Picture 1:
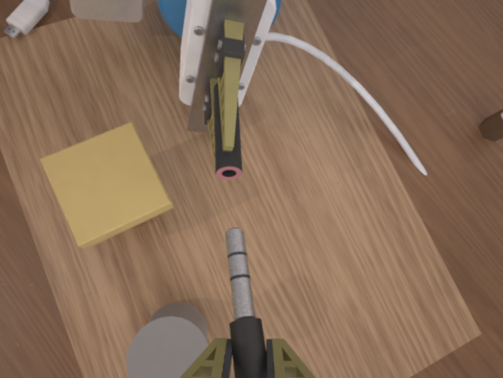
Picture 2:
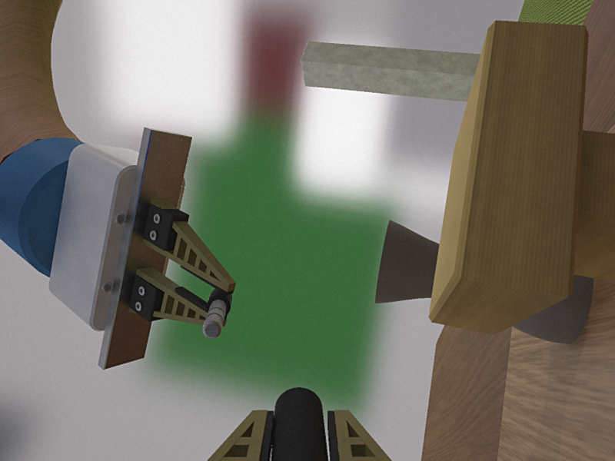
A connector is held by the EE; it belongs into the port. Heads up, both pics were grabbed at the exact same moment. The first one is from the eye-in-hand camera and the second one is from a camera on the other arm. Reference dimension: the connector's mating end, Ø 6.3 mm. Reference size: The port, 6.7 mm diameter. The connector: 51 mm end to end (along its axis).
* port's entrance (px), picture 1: [229, 173]
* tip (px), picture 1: [234, 230]
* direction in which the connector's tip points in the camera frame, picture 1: [-0.14, -0.84, 0.52]
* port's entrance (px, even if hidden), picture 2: [298, 408]
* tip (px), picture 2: [211, 330]
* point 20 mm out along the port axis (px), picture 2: [297, 372]
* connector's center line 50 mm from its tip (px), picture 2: [222, 294]
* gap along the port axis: 39.8 mm
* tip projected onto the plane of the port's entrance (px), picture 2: [184, 389]
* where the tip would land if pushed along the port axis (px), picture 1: [229, 134]
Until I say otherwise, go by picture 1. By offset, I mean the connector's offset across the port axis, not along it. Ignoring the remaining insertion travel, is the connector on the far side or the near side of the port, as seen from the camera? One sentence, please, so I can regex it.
It is on the near side.
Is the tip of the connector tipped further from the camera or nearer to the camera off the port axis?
further
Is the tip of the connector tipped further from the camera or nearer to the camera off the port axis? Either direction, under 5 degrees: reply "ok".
ok
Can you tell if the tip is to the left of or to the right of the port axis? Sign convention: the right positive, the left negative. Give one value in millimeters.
1.0
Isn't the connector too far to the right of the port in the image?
Yes
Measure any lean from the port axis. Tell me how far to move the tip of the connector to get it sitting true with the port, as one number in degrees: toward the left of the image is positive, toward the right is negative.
-4°
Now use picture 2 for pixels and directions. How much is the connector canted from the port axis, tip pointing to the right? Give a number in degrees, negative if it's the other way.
4
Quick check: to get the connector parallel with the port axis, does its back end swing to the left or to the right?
right
